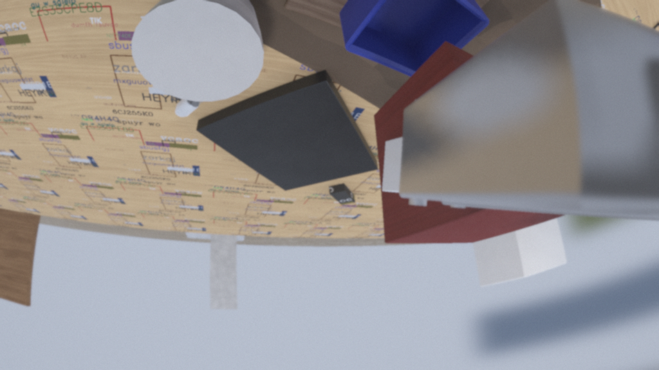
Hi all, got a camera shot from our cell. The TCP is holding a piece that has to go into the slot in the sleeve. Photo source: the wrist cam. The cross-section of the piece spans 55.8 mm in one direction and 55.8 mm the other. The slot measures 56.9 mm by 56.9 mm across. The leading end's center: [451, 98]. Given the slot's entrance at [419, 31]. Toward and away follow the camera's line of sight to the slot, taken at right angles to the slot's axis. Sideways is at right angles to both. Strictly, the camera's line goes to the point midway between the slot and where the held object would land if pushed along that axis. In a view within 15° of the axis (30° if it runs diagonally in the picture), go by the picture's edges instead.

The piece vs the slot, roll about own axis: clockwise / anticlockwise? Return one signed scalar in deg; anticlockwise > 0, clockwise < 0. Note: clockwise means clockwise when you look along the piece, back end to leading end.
6

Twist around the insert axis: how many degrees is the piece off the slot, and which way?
6°, counterclockwise

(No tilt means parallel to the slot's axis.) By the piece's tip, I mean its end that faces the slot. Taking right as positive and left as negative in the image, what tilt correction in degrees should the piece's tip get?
-4°

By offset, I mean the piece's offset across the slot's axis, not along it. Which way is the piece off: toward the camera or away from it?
Away from the camera, 3.2 mm.
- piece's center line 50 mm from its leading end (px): [473, 198]
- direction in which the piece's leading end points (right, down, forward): [-0.02, -0.93, 0.36]
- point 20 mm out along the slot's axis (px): [429, 54]
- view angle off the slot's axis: 41°
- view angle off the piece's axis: 56°
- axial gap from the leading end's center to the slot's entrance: 49.8 mm
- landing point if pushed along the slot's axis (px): [424, 34]
